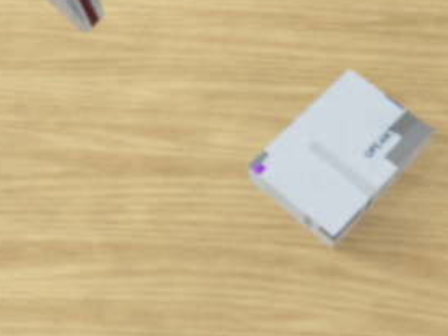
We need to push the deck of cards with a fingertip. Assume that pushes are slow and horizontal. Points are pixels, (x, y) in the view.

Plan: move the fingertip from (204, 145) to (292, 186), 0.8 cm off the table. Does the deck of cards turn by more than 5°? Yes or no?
Yes

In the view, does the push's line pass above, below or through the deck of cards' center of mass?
Below it

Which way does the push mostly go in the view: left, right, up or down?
right
